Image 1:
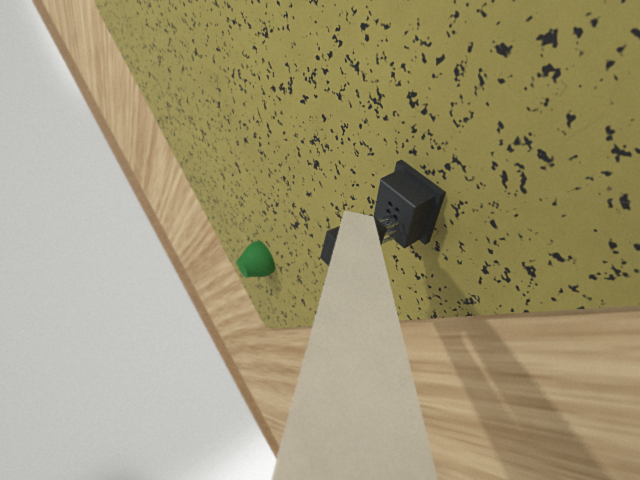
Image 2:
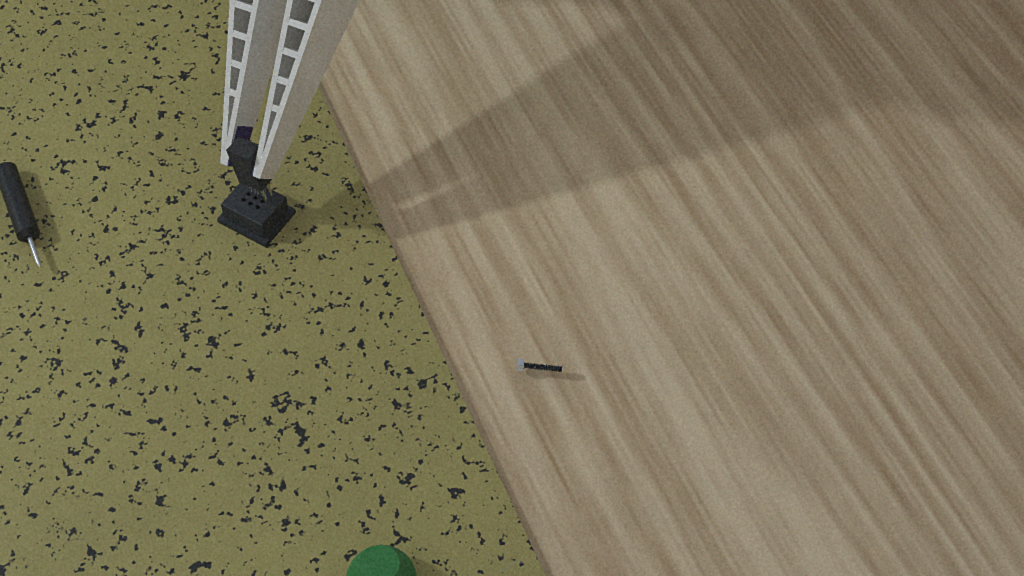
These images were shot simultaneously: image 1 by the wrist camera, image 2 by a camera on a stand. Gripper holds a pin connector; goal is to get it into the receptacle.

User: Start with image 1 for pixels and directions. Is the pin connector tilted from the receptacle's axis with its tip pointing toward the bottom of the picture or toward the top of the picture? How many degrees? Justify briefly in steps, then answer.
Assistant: Tip at [392, 226]
20 mm back along its center line: [349, 244]
If it were straight, that would be at [348, 251]
The difference has a component of 5.9 px toward the top of the picture
At about 3.08 px/mm, that's 5.9 / 3.08 = 1.9 mm
Its back end leans asin(1.9 / 20) = 5° that way, so its tip points toward the bottom of the picture
=> Down, 5°
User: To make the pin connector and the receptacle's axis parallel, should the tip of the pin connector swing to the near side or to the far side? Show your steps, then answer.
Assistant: Tip at [392, 226]
20 mm back along its center line: [349, 244]
If it were straight, that would be at [348, 251]
The difference has a component of 4.0 px to the near side
At about 1.49 px/mm, that's 4.0 / 1.49 = 2.7 mm
Its back end leans asin(2.7 / 20) = 8° that way, so its tip points to the far side
=> Near side
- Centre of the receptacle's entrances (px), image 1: [391, 214]
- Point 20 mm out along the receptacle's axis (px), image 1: [348, 239]
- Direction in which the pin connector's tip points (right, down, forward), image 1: [0.77, -0.29, 0.57]
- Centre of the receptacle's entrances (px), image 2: [253, 200]
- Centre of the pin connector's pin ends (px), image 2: [261, 194]
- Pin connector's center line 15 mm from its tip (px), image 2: [252, 169]
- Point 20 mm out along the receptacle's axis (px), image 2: [247, 169]
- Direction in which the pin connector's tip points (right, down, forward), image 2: [0.13, 0.61, 0.78]
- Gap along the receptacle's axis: 1.9 mm
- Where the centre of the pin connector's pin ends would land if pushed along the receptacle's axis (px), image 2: [262, 197]
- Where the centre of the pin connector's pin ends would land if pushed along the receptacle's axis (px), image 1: [396, 224]
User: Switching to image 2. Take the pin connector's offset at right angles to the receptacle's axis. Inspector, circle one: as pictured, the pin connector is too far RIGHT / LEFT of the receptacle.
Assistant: Right
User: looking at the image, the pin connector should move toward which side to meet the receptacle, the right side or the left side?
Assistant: the left side
